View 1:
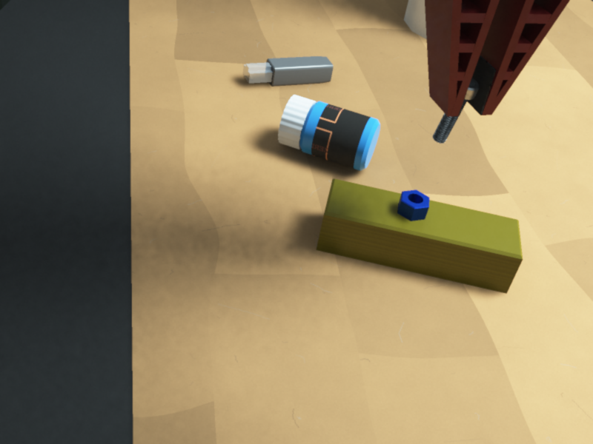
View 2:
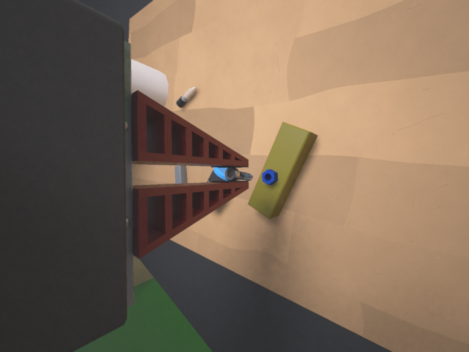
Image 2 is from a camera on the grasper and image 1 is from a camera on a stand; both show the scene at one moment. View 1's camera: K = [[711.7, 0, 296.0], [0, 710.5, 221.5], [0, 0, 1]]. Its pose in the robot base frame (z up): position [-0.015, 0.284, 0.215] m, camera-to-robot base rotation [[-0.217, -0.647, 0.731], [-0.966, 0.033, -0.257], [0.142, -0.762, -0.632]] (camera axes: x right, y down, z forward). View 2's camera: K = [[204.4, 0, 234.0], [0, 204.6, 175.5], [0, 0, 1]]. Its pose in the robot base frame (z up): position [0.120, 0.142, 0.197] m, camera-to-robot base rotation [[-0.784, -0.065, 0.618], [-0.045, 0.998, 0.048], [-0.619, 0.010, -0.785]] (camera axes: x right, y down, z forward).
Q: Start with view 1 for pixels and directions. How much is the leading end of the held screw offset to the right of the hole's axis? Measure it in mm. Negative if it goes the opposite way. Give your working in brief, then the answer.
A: Leading end at (438, 139), hole at (415, 198)
Gap along the axis ≈ 33.3 mm
Pushed straight in, it lands at (418, 201)
Its miss has a component of 3.9 px to the right
Scale that way ≈ 2.27 px/mm
Offset = 3.9 / 2.27 = 1.7 mm
So: 1.7
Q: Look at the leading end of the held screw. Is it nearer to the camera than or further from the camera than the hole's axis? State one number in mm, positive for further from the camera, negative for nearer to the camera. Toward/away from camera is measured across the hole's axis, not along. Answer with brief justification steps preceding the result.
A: View 1: leading end at (438, 139), hole at (415, 198)
View 2: leading end at (249, 177), hole at (267, 177)
Let g be the gap along the axis, d the offset away from view 1's camera, and s the offset to the right in view 1
s ≈ 1.7 mm
In view 1 it looks 26.3 mm out along the axis: 0.82 g + 0.57 d = 26.3
In view 2 it looks -0.4 mm across the axis (down is positive): -0.59 d - 0.81 s = -0.4
Solving: g = 33.2 mm, d = -1.7 mm
So: -1.7
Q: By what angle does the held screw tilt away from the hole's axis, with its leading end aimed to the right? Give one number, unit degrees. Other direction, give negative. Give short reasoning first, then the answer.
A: Leading end at (438, 139)
10 mm back along its center line: (448, 120)
If it were straight, that would be at (445, 118)
The difference has a component of 3.7 px to the right
At about 2.5 px/mm, that's 3.7 / 2.5 = 1.5 mm
Its tail end leans asin(1.5 / 10) = 9° that way, so its leading end points to the left
So: -9
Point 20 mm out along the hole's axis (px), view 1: (427, 162)
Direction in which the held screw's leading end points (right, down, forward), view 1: [-0.26, 0.68, 0.69]
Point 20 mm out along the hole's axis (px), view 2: (256, 177)
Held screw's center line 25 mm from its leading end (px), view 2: (233, 174)
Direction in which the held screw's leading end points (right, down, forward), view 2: [0.51, 0.08, 0.86]
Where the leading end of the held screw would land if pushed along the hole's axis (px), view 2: (270, 176)
